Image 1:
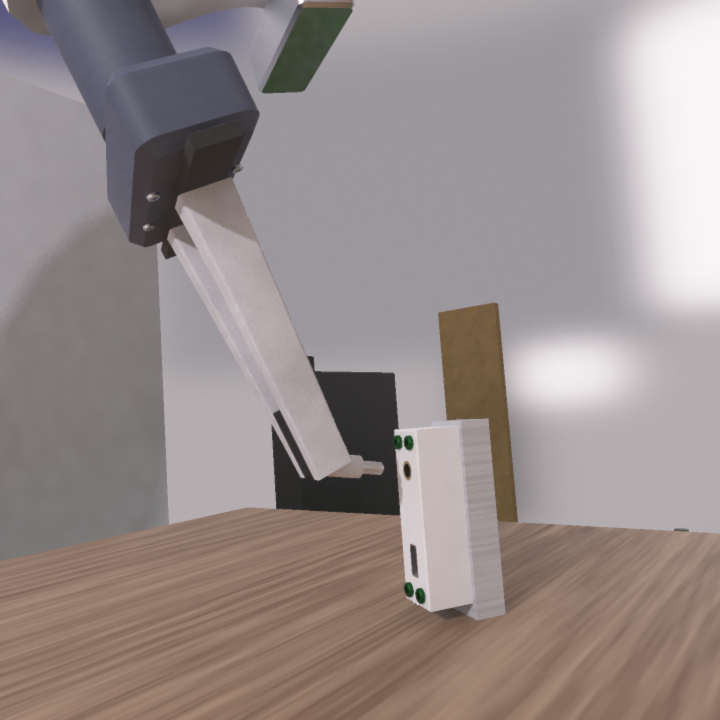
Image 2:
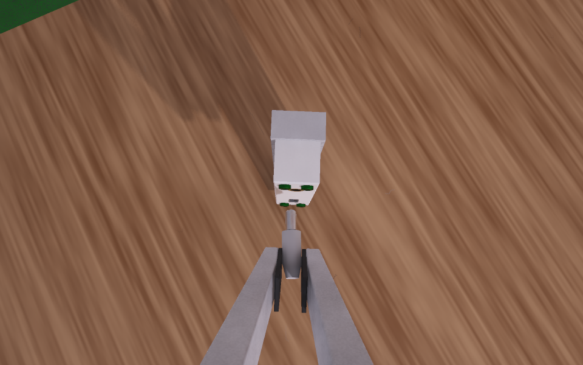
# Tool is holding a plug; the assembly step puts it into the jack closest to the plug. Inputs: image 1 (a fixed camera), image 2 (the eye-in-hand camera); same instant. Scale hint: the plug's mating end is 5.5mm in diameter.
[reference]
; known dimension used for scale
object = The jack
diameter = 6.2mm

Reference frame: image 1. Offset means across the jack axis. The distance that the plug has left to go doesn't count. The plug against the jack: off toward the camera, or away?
away
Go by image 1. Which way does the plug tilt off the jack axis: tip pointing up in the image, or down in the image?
down
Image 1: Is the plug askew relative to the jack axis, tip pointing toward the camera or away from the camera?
away
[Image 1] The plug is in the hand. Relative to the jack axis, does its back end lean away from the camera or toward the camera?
toward
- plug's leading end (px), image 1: (381,468)
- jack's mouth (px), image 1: (407,470)
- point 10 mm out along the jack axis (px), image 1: (386,473)
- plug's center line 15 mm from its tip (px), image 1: (350,466)
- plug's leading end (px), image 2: (290,210)
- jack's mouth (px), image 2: (295,190)
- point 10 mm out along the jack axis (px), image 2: (295,209)
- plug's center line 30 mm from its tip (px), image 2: (292,270)
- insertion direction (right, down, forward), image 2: [0.04, -0.98, 0.19]
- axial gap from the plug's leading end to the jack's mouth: 11.1 mm
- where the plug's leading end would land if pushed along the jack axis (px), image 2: (291,189)
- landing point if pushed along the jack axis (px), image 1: (404,466)
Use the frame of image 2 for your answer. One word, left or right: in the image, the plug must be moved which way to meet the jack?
right
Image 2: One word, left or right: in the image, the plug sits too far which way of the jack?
left
